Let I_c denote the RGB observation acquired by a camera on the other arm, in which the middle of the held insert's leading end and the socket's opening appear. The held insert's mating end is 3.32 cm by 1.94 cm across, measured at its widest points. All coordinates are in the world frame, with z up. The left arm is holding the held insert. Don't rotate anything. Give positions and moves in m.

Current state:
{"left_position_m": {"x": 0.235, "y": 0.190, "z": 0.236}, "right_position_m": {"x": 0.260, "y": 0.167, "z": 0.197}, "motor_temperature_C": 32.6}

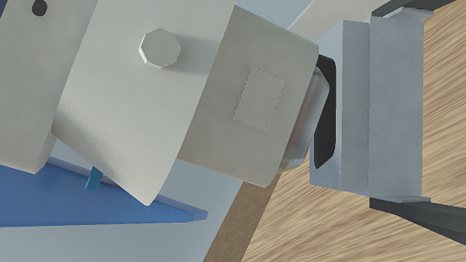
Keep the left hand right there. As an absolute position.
{"x": 0.235, "y": 0.190, "z": 0.236}
